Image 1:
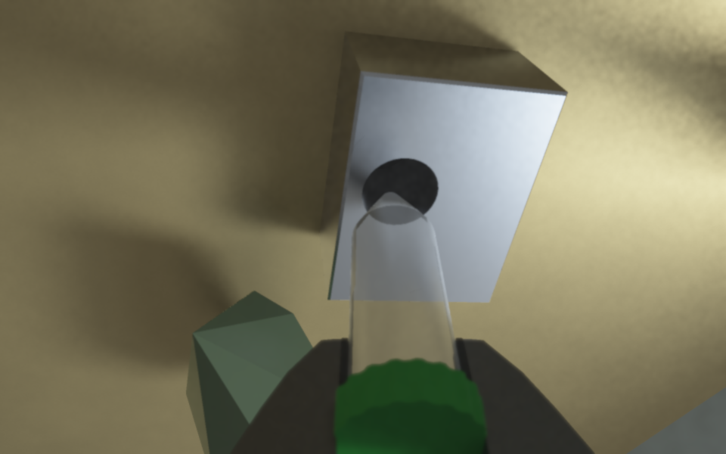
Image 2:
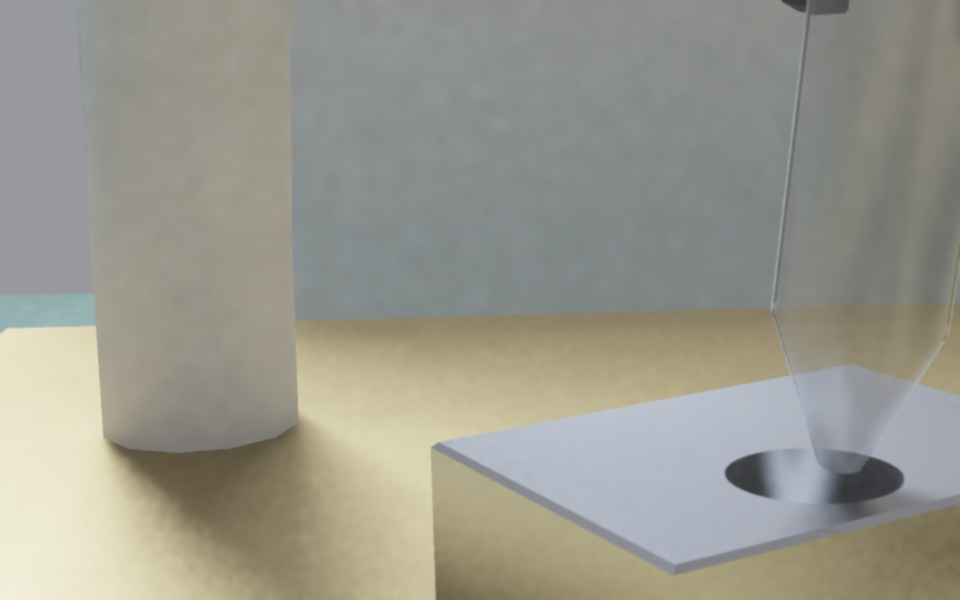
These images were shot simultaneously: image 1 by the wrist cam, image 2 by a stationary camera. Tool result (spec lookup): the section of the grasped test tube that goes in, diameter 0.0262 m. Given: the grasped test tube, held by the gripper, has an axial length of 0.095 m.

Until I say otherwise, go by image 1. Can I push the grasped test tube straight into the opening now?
Not yet. Swing the grasped test tube's tail end 7.5° to the right and 2.5° further from the camera, pivoting on its tip. Shift the grasped test tube 4 mm to the right. Then push it straight in.
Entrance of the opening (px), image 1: [400, 192]
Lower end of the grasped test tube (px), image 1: [390, 200]
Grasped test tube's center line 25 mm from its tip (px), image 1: [393, 243]
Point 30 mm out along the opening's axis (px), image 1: [419, 243]
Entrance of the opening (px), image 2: [813, 474]
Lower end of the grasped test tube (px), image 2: [839, 464]
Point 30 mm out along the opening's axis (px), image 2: [816, 285]
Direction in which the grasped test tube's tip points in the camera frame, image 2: [-0.06, 0.95, 0.31]
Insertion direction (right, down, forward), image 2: [0.03, 0.98, 0.21]
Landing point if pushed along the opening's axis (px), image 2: [839, 478]
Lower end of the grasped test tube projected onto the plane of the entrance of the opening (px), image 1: [389, 196]
